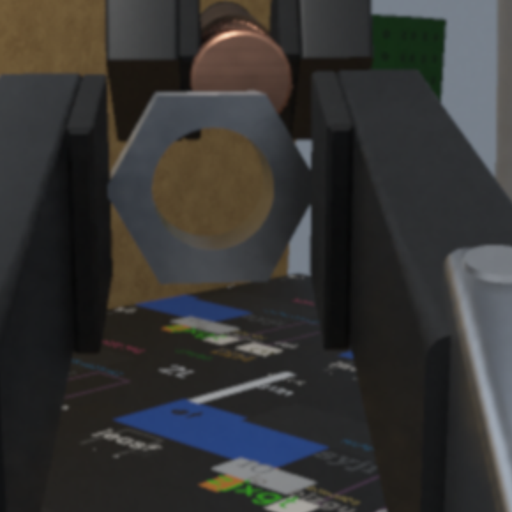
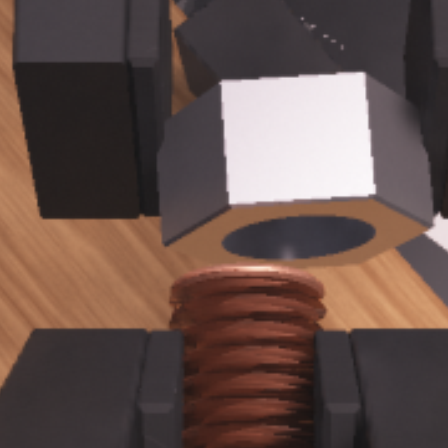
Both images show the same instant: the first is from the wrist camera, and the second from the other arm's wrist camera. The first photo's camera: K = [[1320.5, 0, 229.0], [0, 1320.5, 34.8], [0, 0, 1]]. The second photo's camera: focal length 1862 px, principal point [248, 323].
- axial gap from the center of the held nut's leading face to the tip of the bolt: 7.4 mm
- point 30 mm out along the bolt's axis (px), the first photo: [249, 106]

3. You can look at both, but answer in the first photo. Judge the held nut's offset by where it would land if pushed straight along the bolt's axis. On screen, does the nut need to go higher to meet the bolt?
Yes
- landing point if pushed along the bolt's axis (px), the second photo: [299, 325]
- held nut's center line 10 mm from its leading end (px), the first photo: [213, 188]
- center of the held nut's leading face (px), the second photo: [298, 238]

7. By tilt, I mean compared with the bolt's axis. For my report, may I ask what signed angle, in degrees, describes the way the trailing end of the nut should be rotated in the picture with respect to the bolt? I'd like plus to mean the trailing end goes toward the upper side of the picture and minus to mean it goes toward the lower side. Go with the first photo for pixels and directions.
-3°

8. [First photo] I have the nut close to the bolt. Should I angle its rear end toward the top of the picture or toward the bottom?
Bottom
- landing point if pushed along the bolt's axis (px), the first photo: [206, 169]
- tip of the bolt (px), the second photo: [247, 286]
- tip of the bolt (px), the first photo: [241, 81]
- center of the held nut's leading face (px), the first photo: [206, 179]

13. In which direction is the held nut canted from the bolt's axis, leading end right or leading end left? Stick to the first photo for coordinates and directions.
left

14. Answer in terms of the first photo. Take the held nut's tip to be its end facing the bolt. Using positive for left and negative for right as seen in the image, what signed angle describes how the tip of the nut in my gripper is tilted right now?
4°
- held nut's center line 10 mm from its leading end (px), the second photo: [289, 121]
